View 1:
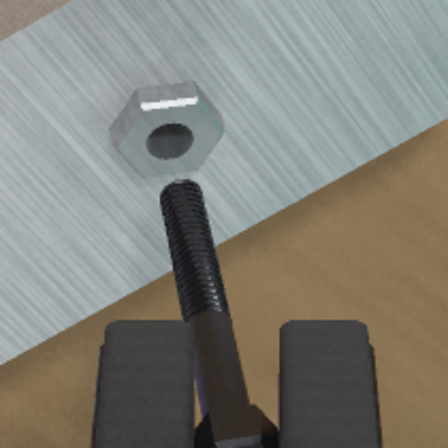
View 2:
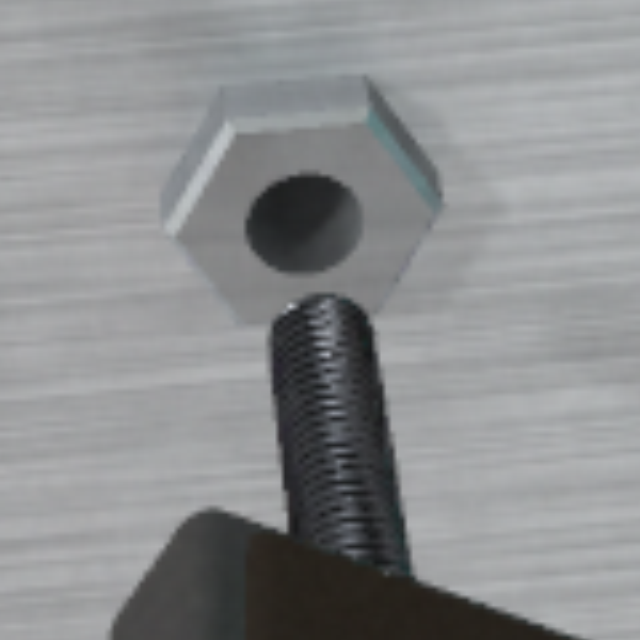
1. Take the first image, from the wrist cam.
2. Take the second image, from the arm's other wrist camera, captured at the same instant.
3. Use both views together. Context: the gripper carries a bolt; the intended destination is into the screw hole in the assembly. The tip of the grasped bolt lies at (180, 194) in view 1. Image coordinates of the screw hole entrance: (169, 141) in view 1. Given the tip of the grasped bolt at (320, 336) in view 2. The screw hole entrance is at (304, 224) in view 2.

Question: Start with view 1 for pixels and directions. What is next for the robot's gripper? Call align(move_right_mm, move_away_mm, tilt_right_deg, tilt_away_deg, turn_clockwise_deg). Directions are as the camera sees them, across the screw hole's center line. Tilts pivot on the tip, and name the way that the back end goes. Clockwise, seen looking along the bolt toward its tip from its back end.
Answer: align(0.0, 0.0, 0, 0, 0)
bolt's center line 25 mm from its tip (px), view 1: (232, 439)
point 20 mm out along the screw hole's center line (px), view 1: (206, 315)
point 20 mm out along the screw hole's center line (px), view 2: (357, 594)
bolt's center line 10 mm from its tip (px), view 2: (347, 524)
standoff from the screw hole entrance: 6.6 mm
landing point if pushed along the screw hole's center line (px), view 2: (304, 225)
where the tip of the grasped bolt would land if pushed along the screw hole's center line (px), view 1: (169, 141)
